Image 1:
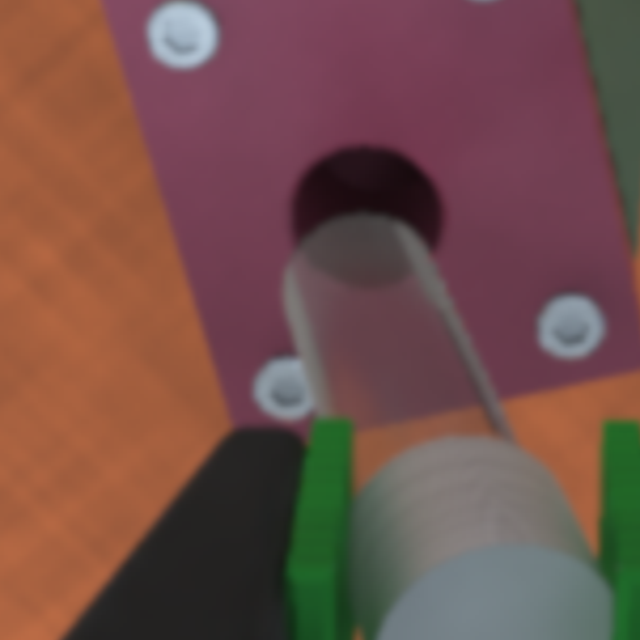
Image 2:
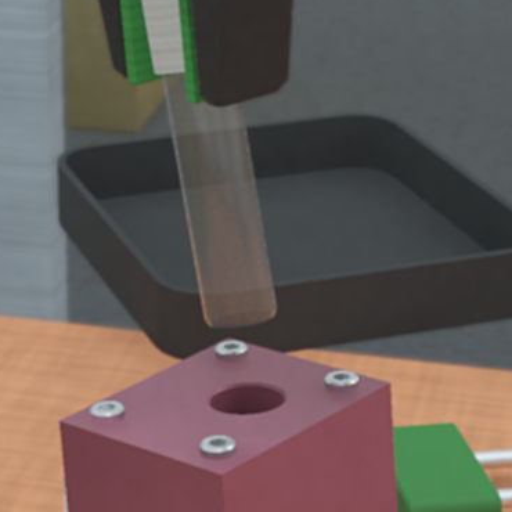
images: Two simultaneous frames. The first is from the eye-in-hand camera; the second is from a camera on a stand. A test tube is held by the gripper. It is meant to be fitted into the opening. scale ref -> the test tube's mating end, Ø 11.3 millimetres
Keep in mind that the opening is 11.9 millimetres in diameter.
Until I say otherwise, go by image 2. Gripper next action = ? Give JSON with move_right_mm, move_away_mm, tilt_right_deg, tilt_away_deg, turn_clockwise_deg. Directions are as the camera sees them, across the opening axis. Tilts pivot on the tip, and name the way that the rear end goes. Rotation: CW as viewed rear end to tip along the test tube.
{"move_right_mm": -0.1, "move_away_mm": -0.1, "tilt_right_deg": 6, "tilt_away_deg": -9, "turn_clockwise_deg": 0}
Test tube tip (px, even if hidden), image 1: (358, 282)
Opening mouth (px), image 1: (367, 219)
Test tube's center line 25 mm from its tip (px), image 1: (413, 427)
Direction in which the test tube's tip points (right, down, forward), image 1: [-0.22, -0.38, 0.90]
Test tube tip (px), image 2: (241, 319)
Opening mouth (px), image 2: (246, 398)
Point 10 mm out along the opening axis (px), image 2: (242, 339)
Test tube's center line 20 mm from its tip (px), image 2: (220, 195)
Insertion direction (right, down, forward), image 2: [0.09, 0.96, 0.26]
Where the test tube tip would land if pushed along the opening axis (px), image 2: (247, 398)
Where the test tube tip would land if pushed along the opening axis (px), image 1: (367, 220)
